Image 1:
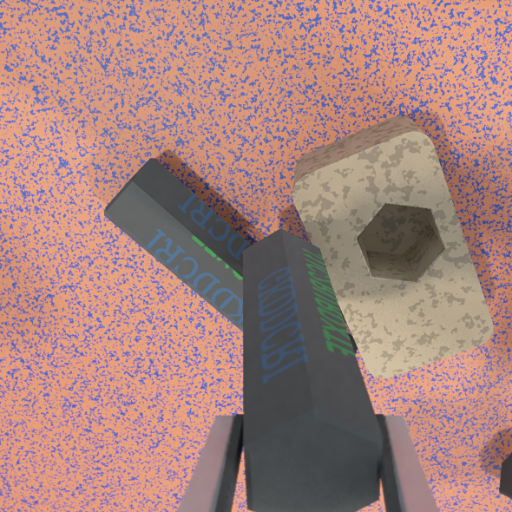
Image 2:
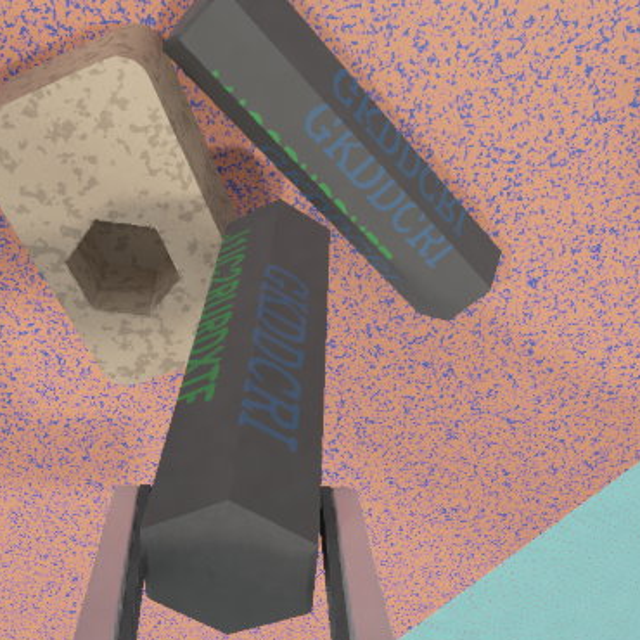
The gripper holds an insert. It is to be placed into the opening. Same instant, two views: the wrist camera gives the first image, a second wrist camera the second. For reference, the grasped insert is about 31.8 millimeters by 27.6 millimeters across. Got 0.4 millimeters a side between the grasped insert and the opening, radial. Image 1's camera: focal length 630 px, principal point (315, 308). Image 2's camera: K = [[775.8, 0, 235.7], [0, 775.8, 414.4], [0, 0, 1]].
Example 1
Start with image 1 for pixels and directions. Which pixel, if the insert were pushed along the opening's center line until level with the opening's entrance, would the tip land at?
(282, 265)

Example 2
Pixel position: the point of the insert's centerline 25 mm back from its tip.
(286, 296)

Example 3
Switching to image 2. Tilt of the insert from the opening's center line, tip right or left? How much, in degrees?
6° right

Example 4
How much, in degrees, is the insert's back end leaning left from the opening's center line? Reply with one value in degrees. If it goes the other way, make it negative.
6

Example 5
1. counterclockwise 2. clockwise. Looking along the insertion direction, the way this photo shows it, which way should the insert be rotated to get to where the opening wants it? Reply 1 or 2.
1

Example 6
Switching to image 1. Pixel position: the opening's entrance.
(400, 244)

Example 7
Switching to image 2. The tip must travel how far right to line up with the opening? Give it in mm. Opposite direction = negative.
-42.3

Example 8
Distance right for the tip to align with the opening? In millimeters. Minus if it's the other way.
-42.3

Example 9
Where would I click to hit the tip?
(277, 252)

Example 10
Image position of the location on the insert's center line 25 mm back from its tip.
(270, 296)

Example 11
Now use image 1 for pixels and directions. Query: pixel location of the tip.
(281, 269)

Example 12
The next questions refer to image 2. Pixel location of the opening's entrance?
(123, 270)

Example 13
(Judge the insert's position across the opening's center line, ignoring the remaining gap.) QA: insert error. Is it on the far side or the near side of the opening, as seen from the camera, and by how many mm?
Near side, 13.5 mm

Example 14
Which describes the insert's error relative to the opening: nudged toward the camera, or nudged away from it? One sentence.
It's nudged toward the camera.

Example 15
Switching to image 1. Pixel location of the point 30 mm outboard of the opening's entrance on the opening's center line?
(413, 274)

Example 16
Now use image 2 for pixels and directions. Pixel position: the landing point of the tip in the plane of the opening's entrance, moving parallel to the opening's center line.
(277, 246)

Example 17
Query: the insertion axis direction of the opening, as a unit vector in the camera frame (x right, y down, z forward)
[0.01, -0.61, 0.79]

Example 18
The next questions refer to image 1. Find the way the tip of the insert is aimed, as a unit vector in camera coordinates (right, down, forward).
[-0.10, -0.42, 0.90]

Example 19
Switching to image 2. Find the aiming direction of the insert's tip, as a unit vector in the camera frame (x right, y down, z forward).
[0.11, -0.61, 0.79]

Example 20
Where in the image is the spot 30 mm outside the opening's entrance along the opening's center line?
(108, 325)

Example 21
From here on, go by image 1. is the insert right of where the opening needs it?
no
